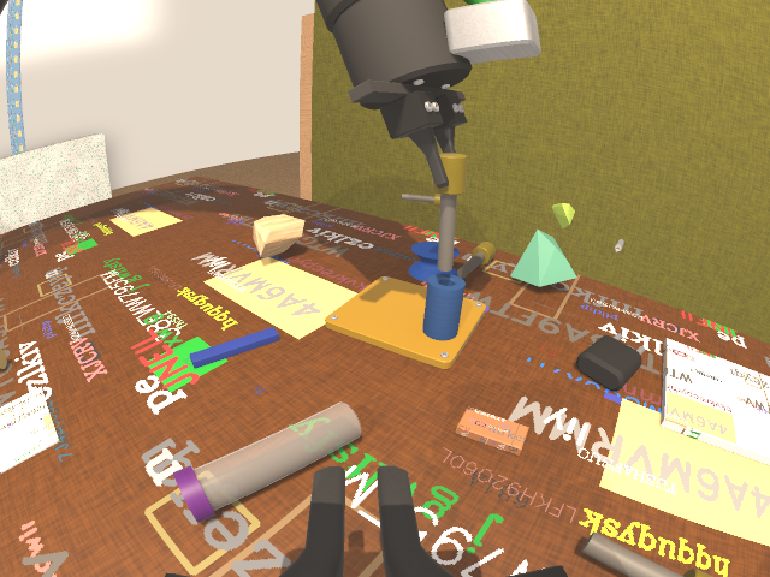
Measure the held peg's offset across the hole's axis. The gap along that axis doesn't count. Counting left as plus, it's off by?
2.0 mm
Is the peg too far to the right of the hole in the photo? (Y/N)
N
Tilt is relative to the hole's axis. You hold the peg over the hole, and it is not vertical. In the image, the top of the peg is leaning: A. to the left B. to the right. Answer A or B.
A
